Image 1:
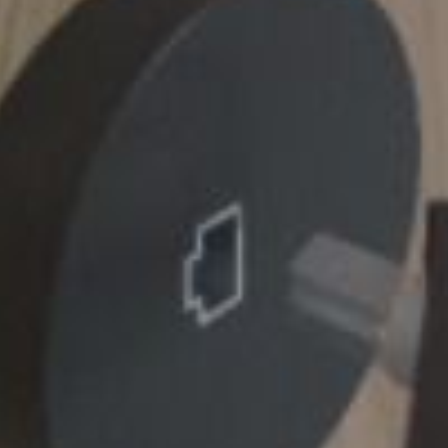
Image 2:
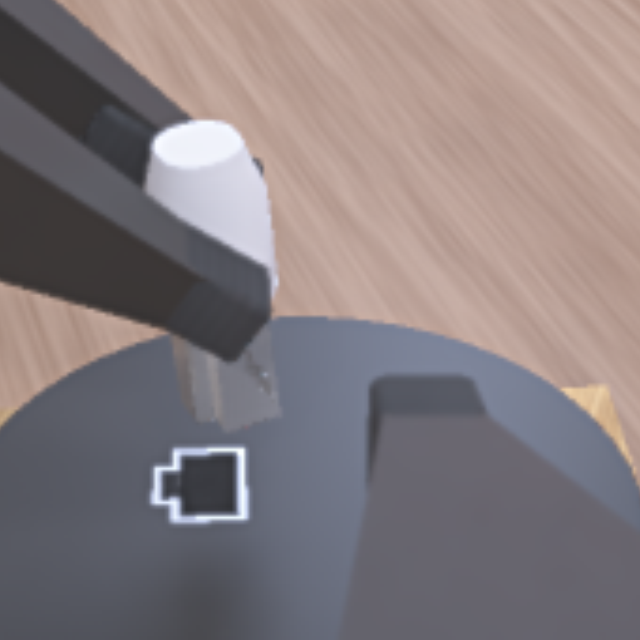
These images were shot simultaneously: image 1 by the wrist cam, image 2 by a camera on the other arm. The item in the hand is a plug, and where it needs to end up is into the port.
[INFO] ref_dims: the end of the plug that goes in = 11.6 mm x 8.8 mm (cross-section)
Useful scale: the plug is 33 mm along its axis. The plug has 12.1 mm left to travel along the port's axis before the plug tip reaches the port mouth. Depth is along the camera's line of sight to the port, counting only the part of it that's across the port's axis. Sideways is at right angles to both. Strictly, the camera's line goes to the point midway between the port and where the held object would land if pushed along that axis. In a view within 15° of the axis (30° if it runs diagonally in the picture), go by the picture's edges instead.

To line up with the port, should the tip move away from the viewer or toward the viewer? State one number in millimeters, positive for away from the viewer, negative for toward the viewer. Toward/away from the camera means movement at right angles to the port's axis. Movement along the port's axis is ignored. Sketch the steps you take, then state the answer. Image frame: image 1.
Image 1: tip at (312, 281), port at (219, 264)
Image 2: tip at (234, 398), port at (208, 484)
Let g be the gap along the axis, d the offset away from image 1's camera, and s the offset downward in image 1
s ≈ -2.0 mm
In image 1 it looks 11.5 mm out along the axis: 0.82 g + 0.57 d = 11.5
In image 2 it looks 9.5 mm out along the axis: 0.79 g - 0.37 d - 0.49 s = 9.5
Solving: g = 12.1 mm, d = 2.8 mm
=> -2.8

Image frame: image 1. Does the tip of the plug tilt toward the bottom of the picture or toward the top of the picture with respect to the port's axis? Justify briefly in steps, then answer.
Tip at (312, 281)
10 mm back along its center line: (377, 310)
If it were straight, that would be at (381, 305)
The difference has a component of 5.5 px toward the bottom of the picture
At about 8.56 px/mm, that's 5.5 / 8.56 = 0.6 mm
Its rear end leans asin(0.6 / 10) = 3° that way, so its tip points toward the top of the picture
=> up

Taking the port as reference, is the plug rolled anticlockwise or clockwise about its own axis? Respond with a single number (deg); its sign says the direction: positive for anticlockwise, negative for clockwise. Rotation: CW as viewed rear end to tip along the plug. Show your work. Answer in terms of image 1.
Across its tip, its midline runs from (290, 305) to (334, 257)
Matched to the port, that would run from (289, 295) to (335, 267)
So it's rolled about 22° anticlockwise
=> 22
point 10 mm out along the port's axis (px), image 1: (282, 287)
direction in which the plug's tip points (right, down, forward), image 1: [-0.77, -0.22, 0.60]
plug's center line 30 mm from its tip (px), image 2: (201, 172)
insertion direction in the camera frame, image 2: [0.04, 0.84, 0.53]
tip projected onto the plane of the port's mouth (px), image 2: (237, 483)
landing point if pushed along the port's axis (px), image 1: (236, 253)
